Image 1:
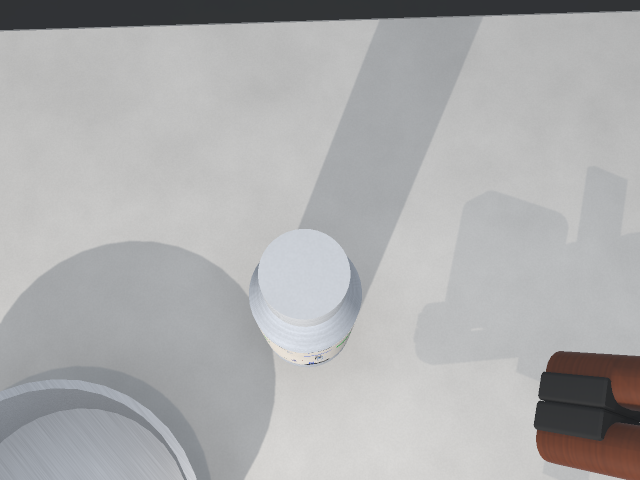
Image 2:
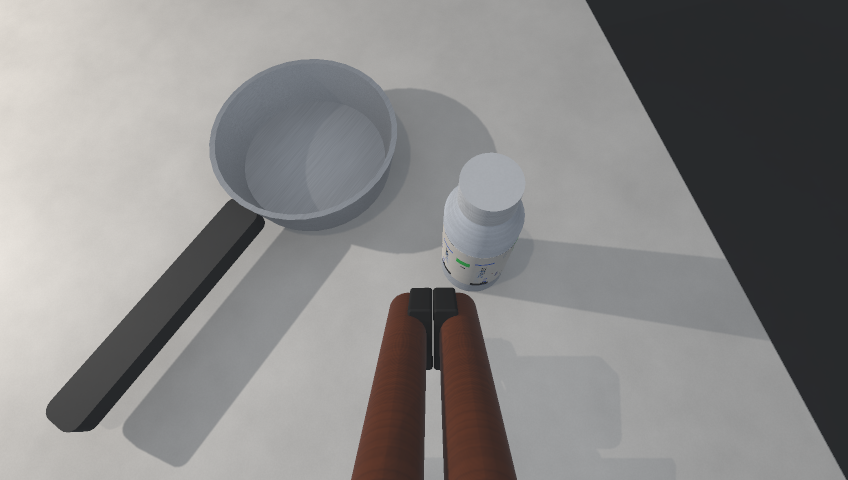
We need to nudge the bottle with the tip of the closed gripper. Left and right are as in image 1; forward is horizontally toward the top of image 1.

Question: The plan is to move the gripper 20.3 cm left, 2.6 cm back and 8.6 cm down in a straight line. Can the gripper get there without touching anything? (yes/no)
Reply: yes
